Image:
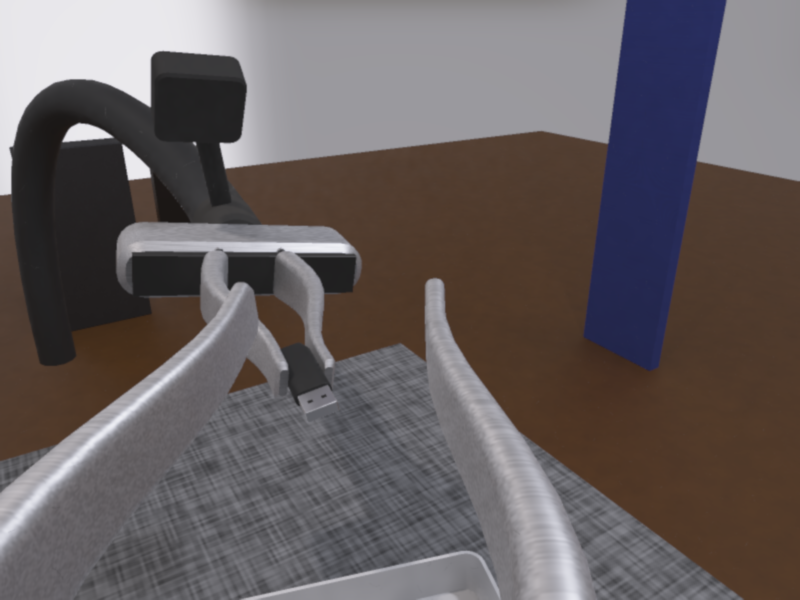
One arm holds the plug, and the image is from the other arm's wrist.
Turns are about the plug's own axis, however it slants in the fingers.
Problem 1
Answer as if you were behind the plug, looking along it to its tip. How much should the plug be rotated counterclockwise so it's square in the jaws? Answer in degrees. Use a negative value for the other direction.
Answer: 19
